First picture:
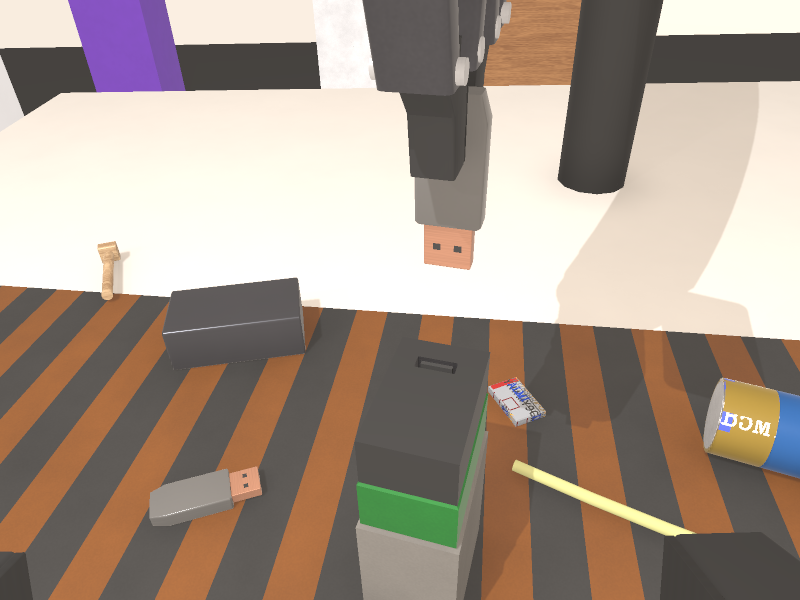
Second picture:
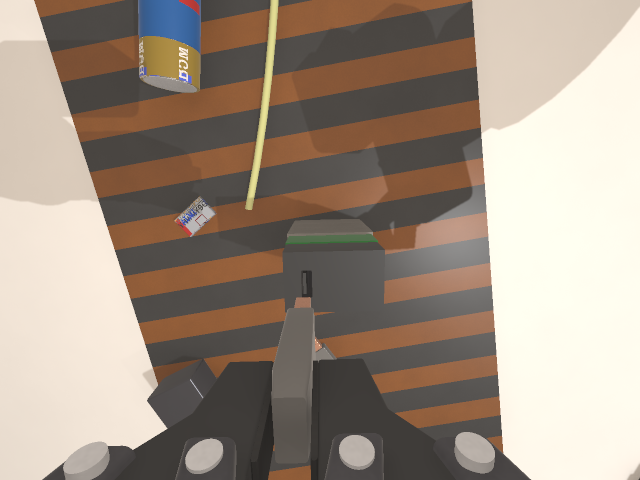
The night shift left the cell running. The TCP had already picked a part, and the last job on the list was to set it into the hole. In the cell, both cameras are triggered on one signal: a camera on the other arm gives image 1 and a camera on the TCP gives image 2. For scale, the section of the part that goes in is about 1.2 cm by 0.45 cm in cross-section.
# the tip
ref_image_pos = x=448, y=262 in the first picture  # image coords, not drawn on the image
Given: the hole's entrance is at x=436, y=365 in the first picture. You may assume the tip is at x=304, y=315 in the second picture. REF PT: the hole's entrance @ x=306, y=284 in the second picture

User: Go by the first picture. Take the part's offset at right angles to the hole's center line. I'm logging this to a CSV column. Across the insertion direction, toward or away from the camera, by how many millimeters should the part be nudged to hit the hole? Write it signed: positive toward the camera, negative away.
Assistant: -1.3
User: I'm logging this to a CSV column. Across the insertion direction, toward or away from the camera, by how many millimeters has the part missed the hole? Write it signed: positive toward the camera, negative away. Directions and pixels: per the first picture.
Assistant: 1.3
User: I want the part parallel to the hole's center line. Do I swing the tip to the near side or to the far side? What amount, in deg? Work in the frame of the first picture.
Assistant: 0°
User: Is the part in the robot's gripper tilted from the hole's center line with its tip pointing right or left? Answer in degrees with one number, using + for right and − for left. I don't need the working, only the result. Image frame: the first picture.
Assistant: 0
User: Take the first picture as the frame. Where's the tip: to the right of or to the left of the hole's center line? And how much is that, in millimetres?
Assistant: 2.7 mm right
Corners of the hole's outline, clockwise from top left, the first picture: x=418, y=356, x=458, y=363, x=454, y=374, x=413, y=366
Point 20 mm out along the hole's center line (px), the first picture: x=437, y=310
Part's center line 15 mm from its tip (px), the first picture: x=450, y=210
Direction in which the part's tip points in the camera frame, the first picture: [0.02, 0.81, 0.58]
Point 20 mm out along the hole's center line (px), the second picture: x=304, y=302
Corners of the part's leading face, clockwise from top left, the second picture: x=296, y=297, x=310, y=296, x=311, y=332, x=297, y=333
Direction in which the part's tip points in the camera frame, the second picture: [0.00, -0.20, 0.98]
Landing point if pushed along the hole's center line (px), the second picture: x=307, y=277
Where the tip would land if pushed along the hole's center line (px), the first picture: x=445, y=368
